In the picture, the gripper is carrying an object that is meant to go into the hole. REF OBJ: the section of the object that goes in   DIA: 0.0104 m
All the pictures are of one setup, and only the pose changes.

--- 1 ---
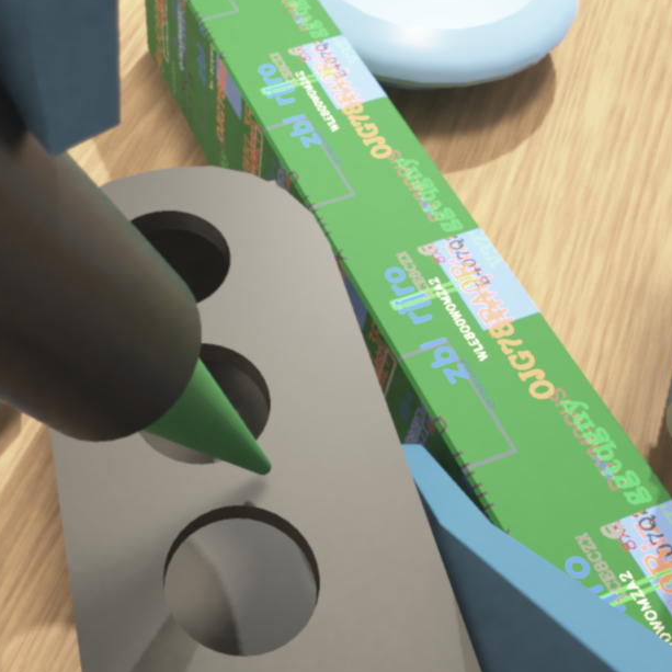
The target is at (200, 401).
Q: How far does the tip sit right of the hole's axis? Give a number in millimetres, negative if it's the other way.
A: 8
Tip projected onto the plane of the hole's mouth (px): (261, 478)

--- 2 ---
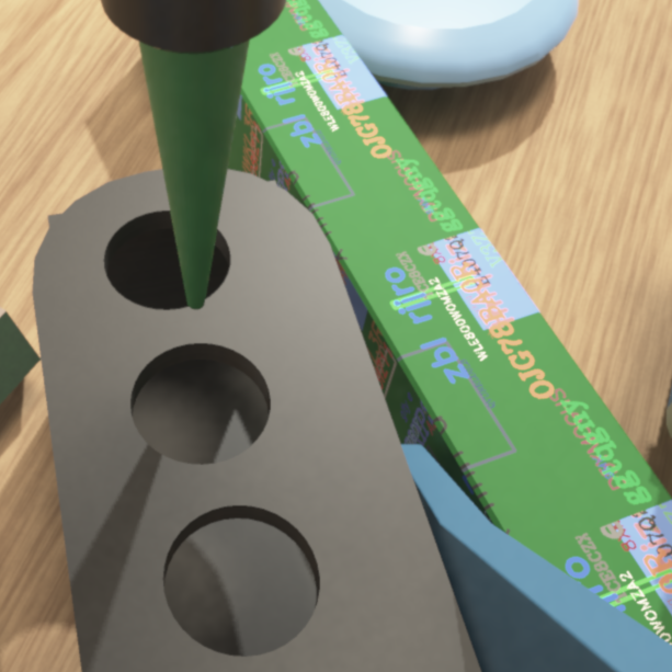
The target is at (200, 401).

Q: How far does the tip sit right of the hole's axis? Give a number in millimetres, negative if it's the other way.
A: 0
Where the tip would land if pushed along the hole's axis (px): (196, 355)

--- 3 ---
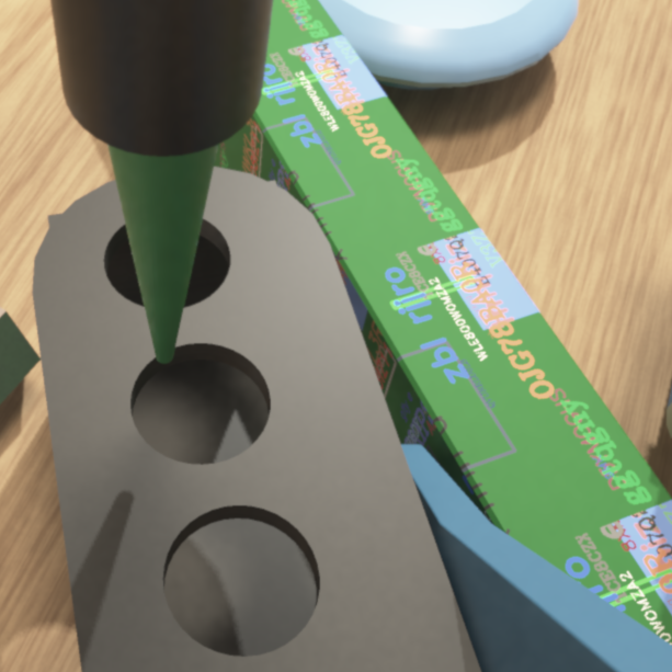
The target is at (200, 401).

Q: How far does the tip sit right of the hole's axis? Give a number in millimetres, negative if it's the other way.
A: -4
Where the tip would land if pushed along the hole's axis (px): (167, 404)

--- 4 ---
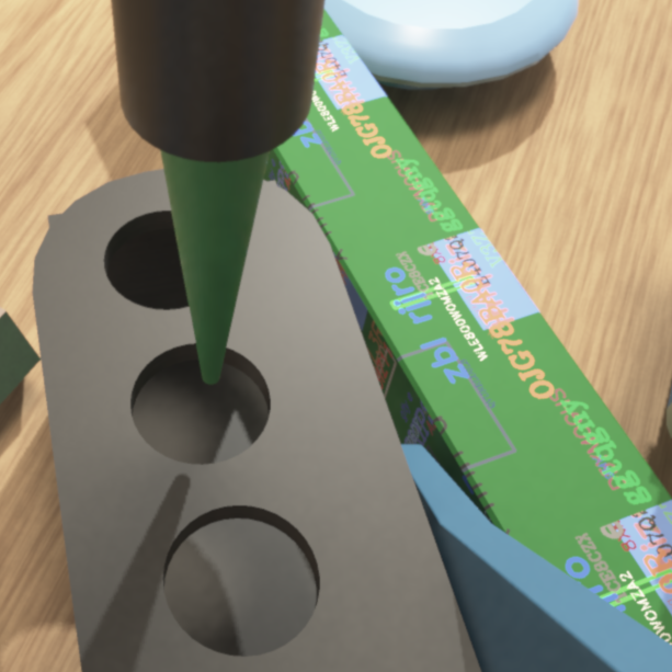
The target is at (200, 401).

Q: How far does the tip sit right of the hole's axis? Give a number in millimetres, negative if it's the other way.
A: 1
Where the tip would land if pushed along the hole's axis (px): (210, 412)

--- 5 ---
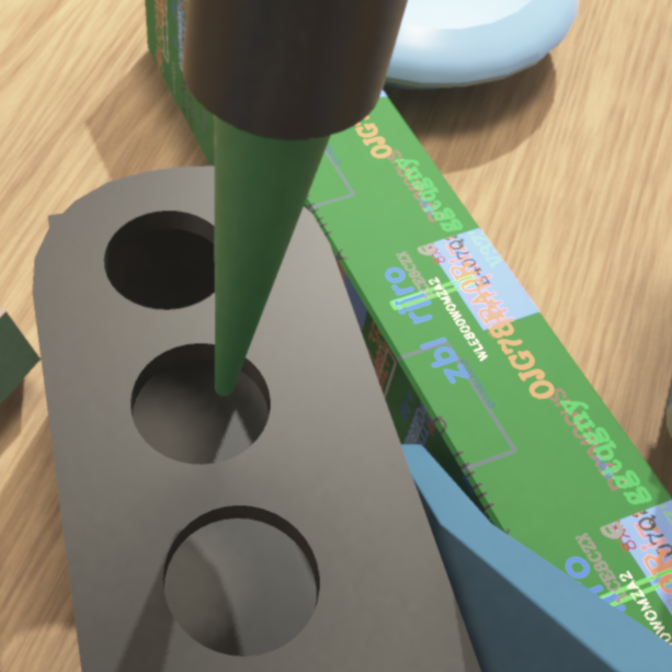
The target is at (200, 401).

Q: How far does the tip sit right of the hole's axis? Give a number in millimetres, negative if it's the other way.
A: 3
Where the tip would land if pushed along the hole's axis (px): (222, 436)

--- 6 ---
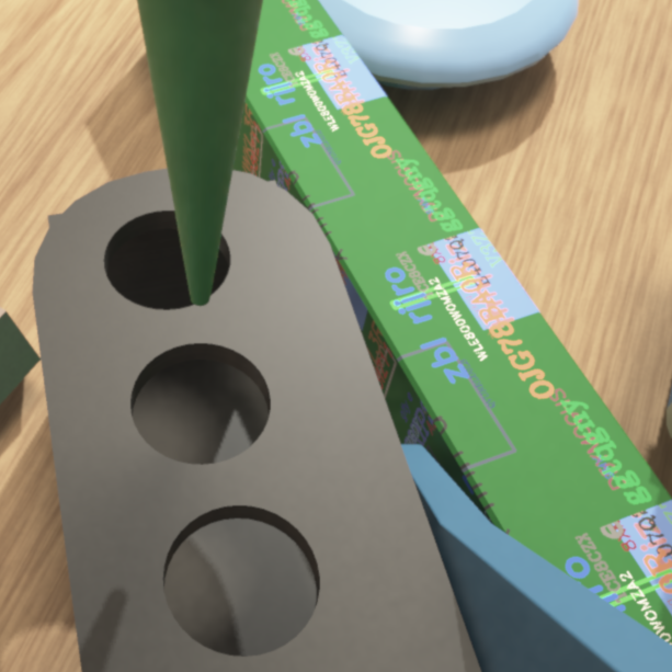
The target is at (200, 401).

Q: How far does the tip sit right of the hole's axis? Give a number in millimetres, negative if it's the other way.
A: 0
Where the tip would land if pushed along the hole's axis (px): (200, 401)
